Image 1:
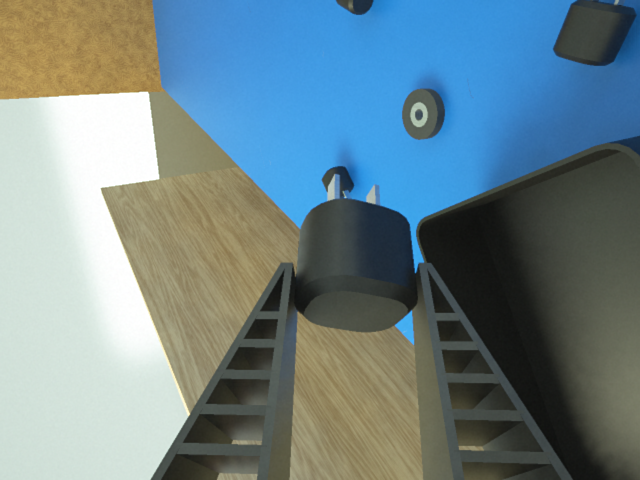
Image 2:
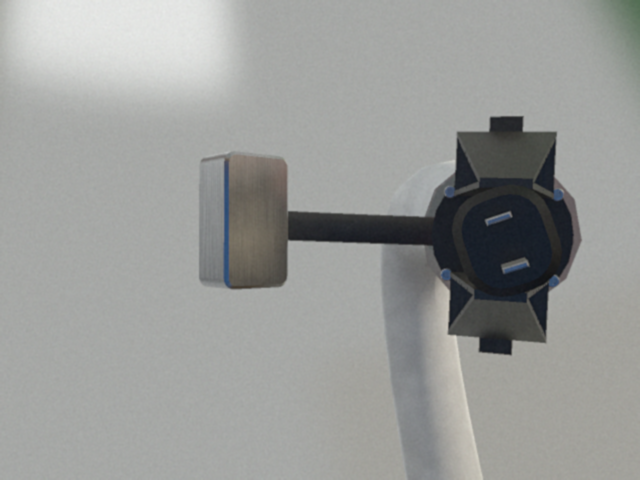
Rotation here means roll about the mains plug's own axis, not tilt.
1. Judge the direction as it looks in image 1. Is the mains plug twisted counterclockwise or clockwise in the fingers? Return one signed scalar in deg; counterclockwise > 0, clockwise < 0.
-21.1
